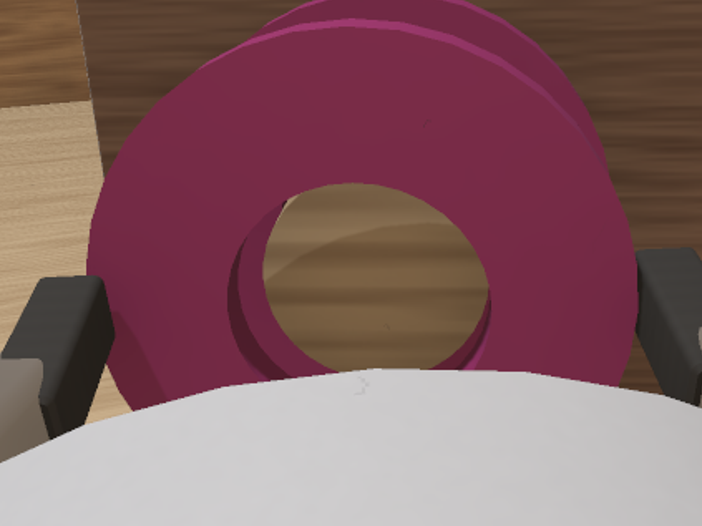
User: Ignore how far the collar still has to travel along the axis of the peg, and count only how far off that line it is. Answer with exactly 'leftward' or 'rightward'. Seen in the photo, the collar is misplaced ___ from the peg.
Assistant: leftward
